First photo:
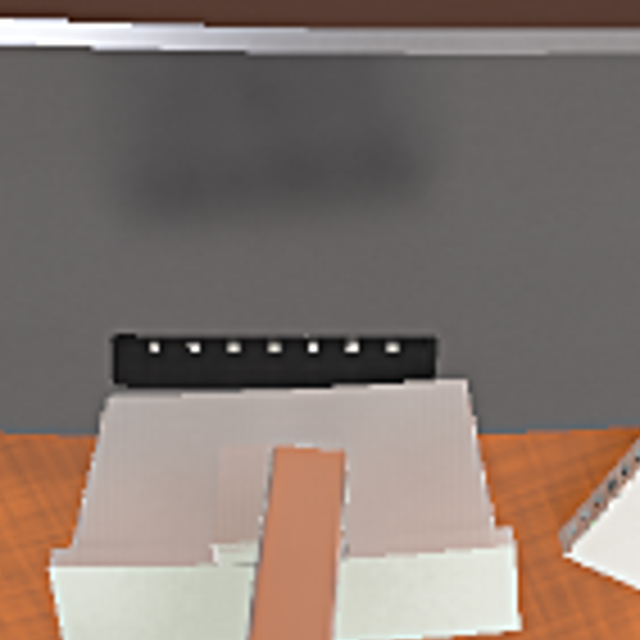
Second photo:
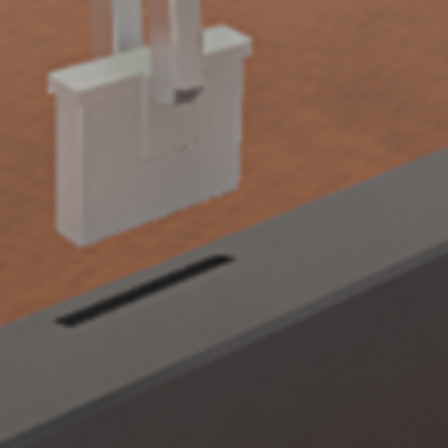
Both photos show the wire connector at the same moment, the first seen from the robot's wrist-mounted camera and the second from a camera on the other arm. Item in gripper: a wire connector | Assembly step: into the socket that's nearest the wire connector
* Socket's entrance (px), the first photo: [274, 363]
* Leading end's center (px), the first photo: [288, 423]
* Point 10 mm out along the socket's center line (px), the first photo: [280, 465]
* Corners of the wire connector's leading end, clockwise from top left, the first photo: [106, 394], [466, 375], [470, 445], [116, 463]
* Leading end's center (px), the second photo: [150, 209]
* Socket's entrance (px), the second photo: [147, 289]
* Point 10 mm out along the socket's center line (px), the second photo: [130, 216]
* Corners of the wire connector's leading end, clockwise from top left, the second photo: [54, 231], [213, 173], [240, 188], [80, 249]
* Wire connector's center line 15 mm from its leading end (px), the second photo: [153, 102]
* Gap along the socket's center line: 11.7 mm
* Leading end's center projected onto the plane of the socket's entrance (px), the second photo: [170, 296]
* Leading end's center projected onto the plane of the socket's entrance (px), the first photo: [281, 301]
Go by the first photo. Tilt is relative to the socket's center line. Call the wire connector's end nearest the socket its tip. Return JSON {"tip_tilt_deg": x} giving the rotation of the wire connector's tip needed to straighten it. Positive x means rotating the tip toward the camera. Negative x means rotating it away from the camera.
{"tip_tilt_deg": 20}
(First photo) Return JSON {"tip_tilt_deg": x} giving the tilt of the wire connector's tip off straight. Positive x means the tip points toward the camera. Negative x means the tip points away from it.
{"tip_tilt_deg": -20}
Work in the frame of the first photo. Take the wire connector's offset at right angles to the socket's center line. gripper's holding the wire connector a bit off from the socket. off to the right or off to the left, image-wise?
to the right
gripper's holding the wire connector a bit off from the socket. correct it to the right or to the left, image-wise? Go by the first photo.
to the left
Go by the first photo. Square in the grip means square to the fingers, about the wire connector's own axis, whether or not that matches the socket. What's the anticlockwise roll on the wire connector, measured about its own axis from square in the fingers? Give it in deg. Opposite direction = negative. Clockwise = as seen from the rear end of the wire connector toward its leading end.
+7
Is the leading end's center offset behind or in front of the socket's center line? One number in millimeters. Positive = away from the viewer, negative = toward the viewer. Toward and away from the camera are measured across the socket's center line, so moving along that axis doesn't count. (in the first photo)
-6.7
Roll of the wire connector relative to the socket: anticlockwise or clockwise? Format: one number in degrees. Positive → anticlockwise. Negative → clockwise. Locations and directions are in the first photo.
+6
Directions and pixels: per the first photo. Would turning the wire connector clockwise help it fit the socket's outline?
Yes.
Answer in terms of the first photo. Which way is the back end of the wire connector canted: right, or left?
It's canted left.
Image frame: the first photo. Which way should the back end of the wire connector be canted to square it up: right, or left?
It should be canted right.
